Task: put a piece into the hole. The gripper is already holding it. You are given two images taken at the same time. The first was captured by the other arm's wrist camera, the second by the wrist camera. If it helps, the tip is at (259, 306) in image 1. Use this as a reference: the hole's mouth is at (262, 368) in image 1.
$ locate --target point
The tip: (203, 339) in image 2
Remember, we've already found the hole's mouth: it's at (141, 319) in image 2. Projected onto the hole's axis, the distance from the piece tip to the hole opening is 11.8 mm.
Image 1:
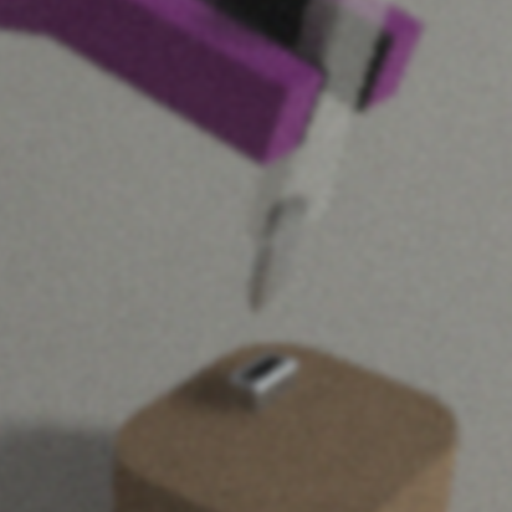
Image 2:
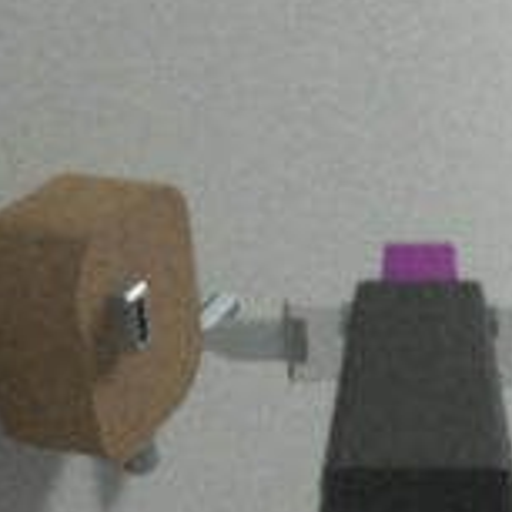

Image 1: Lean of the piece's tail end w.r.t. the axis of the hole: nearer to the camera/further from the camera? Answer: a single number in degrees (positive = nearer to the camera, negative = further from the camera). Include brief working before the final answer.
If it were straight, the piece would be seen about 61° from end-on
It's seen about 57° from end-on
Its tail end leans 61 - 57 = 4° nearer to the camera, so its tip points further from the camera
So: 4

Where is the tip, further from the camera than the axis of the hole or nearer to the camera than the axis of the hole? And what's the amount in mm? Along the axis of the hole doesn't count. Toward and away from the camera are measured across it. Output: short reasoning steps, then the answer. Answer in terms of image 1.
Image 1: tip at (259, 306), hole at (262, 368)
Image 2: tip at (203, 339), hole at (141, 319)
Let g be the gap along the axis, d the offset away from image 1's camera, and s the offset to the right in image 1
s ≈ -1.2 mm
In image 1 it looks 9.2 mm out along the axis: 0.86 g + 0.52 d = 9.2
In image 2 it looks 10.8 mm out along the axis: 0.88 g - 0.43 d + 0.21 s = 10.8
Solving: g = 11.7 mm, d = -1.7 mm
So: 1.7 mm nearer

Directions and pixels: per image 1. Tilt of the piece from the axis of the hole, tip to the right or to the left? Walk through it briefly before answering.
Tip at (259, 306)
30 mm back along its center line: (311, 132)
If it were straight, that would be at (273, 119)
The difference has a component of 38.7 px to the right
At about 7.25 px/mm, that's 38.7 / 7.25 = 5.3 mm
Its tail end leans asin(5.3 / 30) = 10° that way, so its tip points to the left
So: Left
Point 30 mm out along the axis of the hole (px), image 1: (276, 191)
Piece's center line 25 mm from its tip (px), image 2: (344, 341)
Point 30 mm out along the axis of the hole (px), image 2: (300, 342)
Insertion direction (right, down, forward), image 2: [-0.96, -0.14, 0.24]
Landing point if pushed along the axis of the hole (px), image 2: (142, 330)
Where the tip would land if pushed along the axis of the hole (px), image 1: (254, 373)

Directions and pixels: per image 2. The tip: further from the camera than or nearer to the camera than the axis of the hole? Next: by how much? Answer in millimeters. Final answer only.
1.0 mm further

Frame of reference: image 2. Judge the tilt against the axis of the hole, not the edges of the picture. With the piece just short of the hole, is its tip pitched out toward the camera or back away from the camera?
Out toward the camera

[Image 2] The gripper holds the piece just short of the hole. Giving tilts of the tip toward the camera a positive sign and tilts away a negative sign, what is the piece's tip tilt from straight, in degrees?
+8°
